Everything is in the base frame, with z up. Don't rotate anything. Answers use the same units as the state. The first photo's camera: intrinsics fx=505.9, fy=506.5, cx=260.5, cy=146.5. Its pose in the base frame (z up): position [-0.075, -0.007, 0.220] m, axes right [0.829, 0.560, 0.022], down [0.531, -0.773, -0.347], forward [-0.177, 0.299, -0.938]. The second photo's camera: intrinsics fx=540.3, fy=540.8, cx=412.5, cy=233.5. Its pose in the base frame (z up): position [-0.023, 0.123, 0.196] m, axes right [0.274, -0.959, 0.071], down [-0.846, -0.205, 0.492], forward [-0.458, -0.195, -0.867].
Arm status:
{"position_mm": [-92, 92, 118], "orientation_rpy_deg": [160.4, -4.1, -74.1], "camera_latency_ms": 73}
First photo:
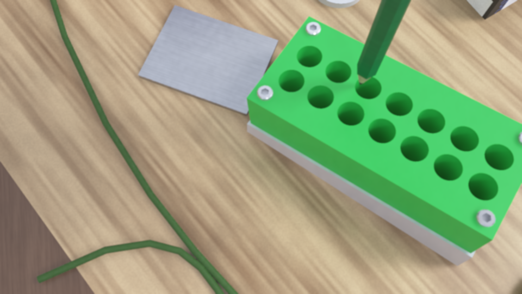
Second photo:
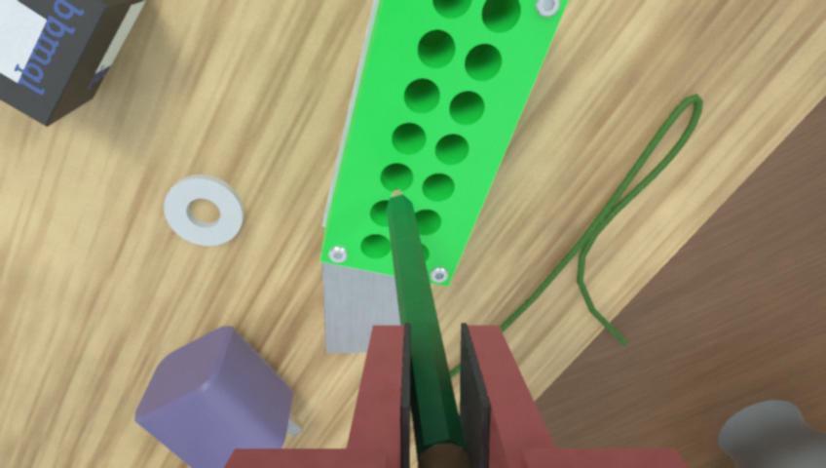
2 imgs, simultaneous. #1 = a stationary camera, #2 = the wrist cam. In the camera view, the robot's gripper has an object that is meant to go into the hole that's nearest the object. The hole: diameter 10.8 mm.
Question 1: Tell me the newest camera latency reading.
73 ms
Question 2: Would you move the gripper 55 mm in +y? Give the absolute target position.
[-92, 147, 118]
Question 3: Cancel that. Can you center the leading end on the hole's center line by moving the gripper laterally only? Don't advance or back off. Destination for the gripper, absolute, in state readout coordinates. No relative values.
[-89, 93, 118]
